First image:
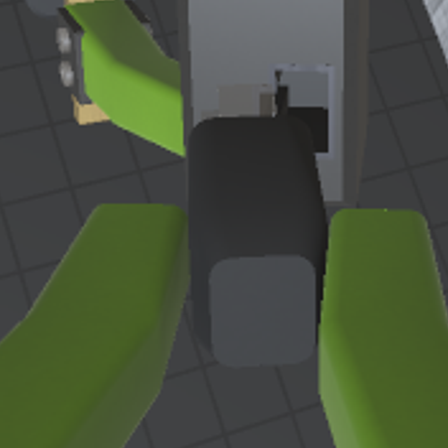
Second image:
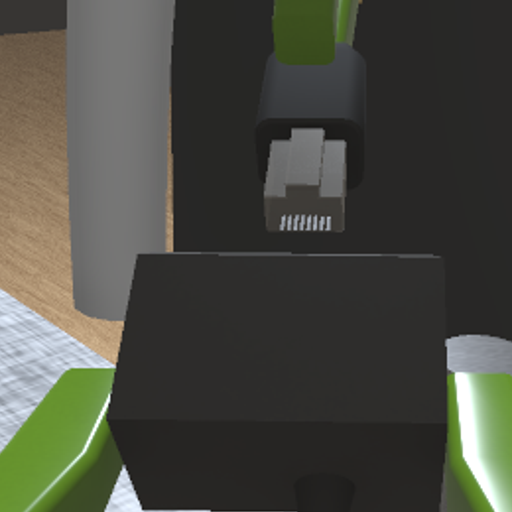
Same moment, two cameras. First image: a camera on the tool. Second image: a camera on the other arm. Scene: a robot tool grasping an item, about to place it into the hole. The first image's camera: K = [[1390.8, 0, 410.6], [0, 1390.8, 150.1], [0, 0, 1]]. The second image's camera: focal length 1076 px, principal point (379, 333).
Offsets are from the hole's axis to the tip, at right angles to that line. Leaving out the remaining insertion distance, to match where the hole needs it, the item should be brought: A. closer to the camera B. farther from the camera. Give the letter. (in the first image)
B
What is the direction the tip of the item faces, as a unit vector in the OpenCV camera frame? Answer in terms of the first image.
[-0.14, -0.44, 0.89]
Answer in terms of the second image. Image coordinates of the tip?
(303, 215)
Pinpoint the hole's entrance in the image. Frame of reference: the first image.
(302, 112)
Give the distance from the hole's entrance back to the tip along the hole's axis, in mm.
15 mm
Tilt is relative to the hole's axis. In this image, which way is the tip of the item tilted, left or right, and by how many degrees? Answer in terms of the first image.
Left, 10 degrees
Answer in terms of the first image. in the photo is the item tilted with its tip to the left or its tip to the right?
left
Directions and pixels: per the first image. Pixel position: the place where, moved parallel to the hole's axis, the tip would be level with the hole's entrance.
(262, 77)
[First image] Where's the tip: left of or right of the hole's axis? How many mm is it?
Left, 6 mm
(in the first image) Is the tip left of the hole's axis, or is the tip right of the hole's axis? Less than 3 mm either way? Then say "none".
Left
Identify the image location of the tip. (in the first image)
(246, 126)
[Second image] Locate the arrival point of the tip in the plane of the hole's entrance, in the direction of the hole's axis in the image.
(297, 296)
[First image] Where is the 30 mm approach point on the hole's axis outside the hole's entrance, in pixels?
(275, 219)
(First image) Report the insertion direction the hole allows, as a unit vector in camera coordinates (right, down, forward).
[0.03, -0.44, 0.90]
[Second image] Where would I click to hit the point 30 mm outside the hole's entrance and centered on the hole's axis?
(340, 170)
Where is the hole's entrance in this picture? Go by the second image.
(333, 319)
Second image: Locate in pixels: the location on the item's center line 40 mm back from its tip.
(318, 74)
